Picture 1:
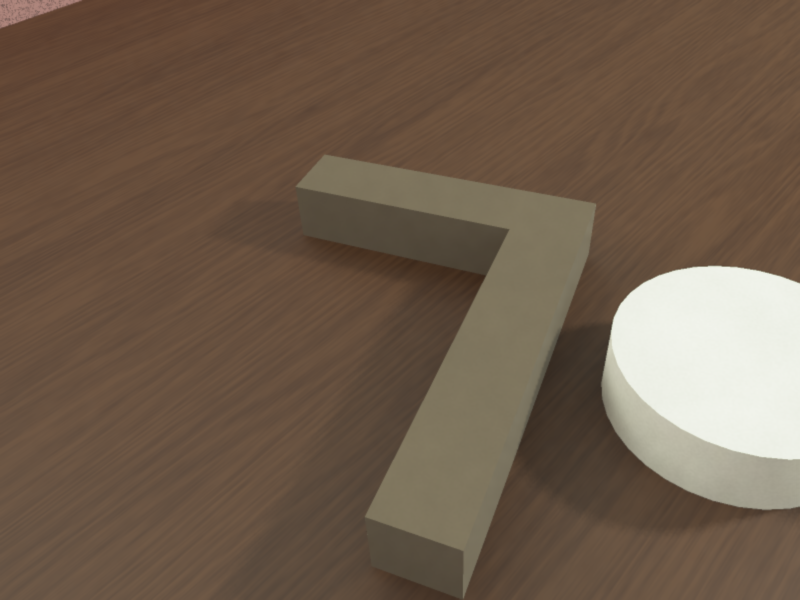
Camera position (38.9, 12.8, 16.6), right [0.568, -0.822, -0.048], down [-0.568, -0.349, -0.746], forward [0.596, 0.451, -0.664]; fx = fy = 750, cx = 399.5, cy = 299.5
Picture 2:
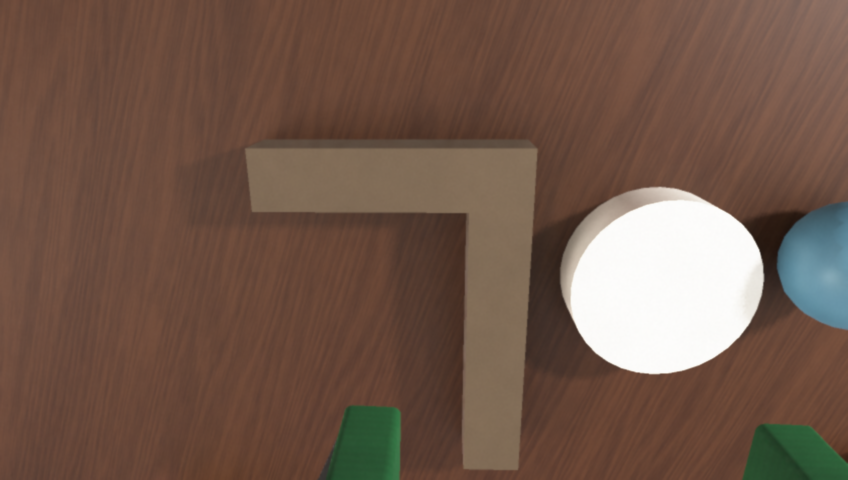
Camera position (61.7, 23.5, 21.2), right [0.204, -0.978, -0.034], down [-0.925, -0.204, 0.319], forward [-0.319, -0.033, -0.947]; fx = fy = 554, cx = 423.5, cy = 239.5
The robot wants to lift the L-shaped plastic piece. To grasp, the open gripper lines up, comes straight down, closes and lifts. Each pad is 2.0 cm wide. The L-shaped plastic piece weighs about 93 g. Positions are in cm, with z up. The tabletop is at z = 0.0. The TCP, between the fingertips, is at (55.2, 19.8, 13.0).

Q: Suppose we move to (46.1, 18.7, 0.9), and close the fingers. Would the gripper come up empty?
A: No.

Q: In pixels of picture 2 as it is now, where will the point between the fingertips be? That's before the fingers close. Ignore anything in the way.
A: (474, 442)

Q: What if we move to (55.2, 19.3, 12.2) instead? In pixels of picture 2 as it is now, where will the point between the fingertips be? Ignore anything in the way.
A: (586, 443)

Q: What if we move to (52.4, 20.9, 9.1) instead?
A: (468, 439)
